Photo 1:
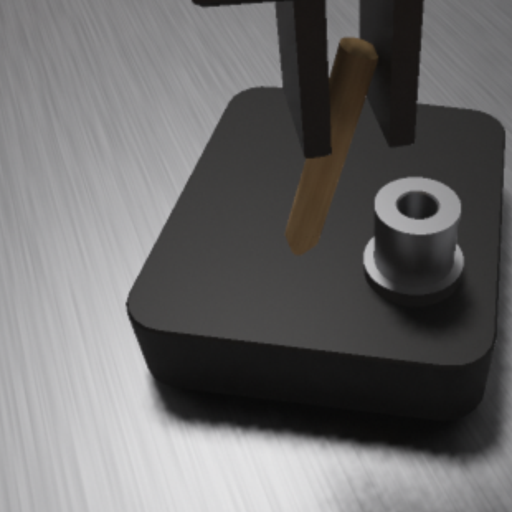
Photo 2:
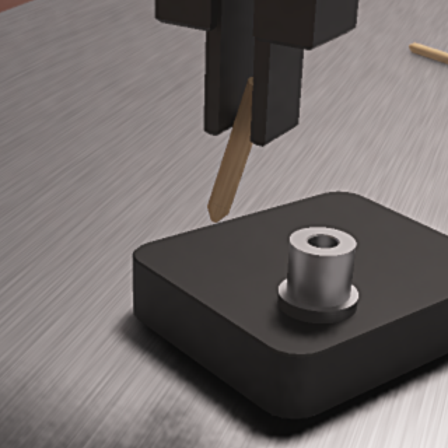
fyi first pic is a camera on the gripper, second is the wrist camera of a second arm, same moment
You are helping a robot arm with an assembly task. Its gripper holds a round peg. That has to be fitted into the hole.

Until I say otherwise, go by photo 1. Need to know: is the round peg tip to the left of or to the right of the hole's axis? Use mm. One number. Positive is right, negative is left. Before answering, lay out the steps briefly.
Bottom at (297, 251), hole at (417, 204)
Gap along the axis ≈ 3.4 mm
Pushed straight in, it lands at (298, 265)
Its miss has a component of 119.0 px left
Scale that way ≈ 5.49 px/mm
Offset = 119.0 / 5.49 = 21.7 mm
So: -21.7
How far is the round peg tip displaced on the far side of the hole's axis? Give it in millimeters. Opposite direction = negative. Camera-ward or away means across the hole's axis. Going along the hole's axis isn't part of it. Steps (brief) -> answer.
Photo 1: bottom at (297, 251), hole at (417, 204)
Photo 2: bottom at (214, 220), hole at (322, 241)
Let g be the gap along the axis, d the offset away from photo 1's camera, and s the offset to the right in photo 1
s ≈ -21.7 mm
In photo 1 it looks -9.5 mm out along the axis: 0.76 g + 0.64 d + 0.07 s = -9.5
In photo 2 it looks -27.2 mm across the axis (right is positive): 0.58 d + 0.81 s = -27.2
Solving: g = 3.5 mm, d = -16.6 mm
So: -16.6
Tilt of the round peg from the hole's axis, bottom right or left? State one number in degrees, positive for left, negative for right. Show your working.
Bottom at (297, 251)
30 mm back along its center line: (344, 98)
If it were straight, that would be at (282, 96)
The difference has a component of 60.4 px right
At about 7.17 px/mm, that's 60.4 / 7.17 = 8.4 mm
Its upper end leans asin(8.4 / 30) = 16° that way, so its bottom points left
So: 16
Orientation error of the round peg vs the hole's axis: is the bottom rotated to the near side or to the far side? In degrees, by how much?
near side, 3 deg
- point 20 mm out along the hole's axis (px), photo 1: (424, 115)
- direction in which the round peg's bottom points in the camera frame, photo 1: [-0.34, 0.68, 0.65]
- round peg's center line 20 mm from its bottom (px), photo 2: (237, 151)
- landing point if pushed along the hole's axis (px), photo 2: (214, 232)
